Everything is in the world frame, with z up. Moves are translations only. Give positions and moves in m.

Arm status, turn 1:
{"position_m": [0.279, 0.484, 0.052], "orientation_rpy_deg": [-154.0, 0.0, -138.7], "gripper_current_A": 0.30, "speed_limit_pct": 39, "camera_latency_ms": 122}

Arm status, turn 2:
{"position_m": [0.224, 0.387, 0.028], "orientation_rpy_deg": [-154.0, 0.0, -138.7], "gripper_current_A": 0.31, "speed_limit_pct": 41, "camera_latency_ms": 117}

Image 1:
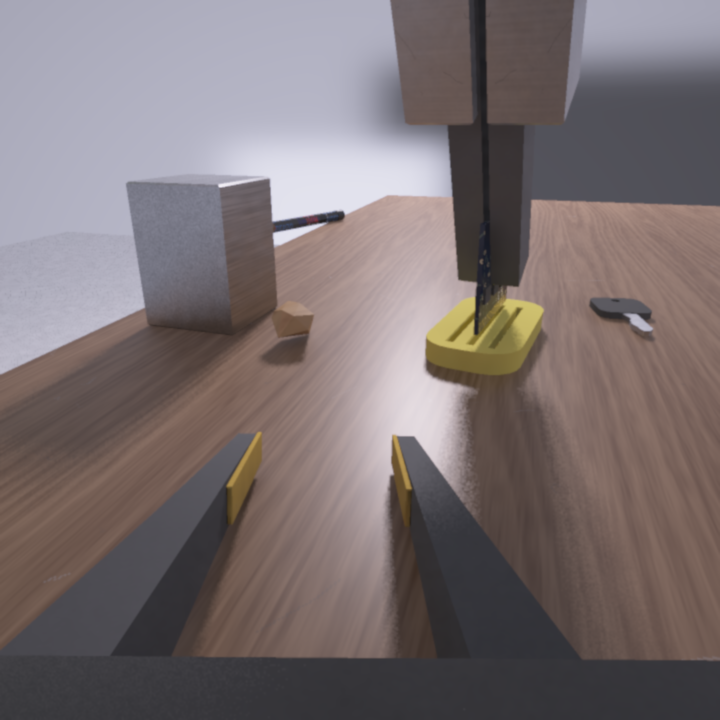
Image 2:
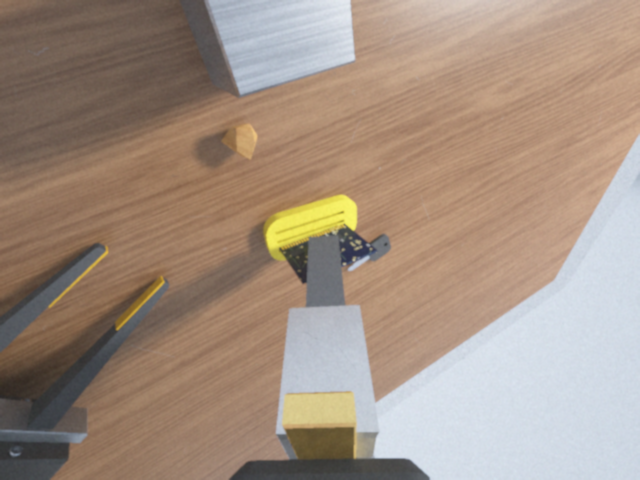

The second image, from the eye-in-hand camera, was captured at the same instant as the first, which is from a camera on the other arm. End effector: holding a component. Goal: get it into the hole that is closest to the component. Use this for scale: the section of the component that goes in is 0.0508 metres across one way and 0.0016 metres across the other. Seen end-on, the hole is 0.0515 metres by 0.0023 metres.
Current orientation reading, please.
[-154.0, 0.0, -138.7]
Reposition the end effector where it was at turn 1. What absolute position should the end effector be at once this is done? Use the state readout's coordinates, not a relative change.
[0.279, 0.484, 0.052]
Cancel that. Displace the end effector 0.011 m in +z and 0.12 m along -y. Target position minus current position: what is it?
[0.000, -0.120, 0.011]
